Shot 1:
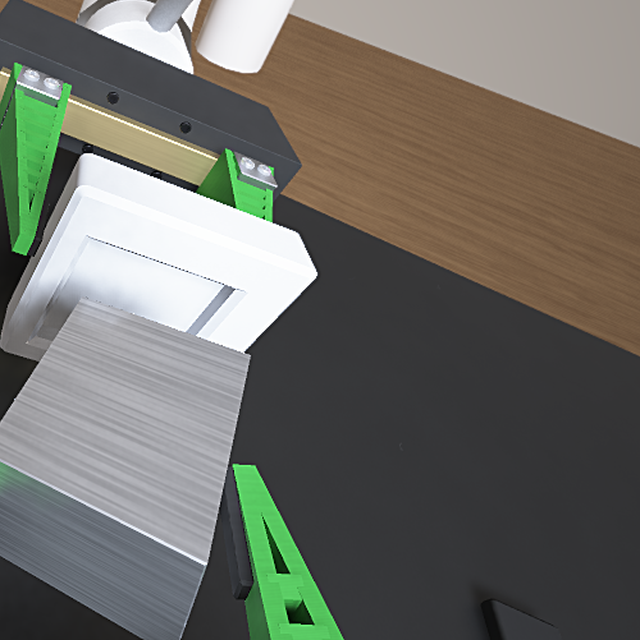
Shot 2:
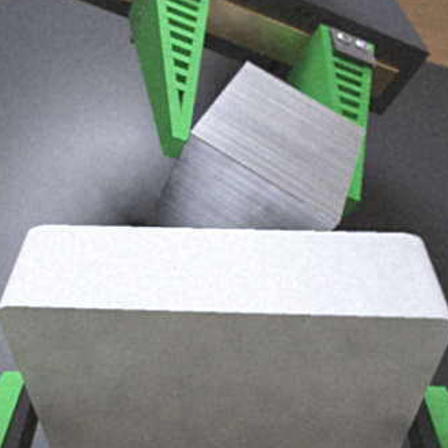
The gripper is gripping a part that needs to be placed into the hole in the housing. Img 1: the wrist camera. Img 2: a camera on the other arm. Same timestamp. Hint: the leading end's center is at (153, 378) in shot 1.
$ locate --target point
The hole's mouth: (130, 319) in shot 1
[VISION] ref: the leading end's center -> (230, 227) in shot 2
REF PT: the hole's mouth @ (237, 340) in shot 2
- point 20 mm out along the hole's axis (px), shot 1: (132, 386)
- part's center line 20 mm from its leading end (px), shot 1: (121, 458)
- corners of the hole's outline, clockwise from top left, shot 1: (90, 243), (237, 294), (162, 380), (34, 341)
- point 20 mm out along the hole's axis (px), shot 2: (236, 257)
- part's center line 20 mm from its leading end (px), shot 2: (257, 176)
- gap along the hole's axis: 0.022 m
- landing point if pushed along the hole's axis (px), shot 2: (231, 317)
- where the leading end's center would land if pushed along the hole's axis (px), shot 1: (148, 303)
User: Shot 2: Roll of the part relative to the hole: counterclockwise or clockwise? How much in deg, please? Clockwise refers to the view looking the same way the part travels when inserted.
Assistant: counterclockwise, 22°
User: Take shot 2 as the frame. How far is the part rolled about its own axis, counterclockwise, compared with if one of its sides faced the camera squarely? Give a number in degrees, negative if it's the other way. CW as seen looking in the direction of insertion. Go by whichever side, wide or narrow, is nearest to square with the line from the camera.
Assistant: 3
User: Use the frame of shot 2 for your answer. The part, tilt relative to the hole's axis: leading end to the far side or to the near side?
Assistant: near side
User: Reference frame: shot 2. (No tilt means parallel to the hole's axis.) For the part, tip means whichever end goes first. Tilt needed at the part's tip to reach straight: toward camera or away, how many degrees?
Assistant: Away, 6°
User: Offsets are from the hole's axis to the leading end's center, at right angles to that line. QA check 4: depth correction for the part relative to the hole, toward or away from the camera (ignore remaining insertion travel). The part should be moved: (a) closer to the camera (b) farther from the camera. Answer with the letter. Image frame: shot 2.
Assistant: b
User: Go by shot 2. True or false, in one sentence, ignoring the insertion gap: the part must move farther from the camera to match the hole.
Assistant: True, it must move farther from the camera.
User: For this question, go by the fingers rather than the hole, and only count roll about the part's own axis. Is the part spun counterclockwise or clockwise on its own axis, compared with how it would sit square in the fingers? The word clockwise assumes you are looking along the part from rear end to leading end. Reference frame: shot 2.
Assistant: clockwise
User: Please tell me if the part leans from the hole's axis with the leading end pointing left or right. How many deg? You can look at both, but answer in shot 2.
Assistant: left, 21°
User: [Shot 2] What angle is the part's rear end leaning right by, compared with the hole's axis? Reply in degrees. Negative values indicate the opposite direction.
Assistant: 21
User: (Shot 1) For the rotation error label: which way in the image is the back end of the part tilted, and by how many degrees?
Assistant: Left, 21°
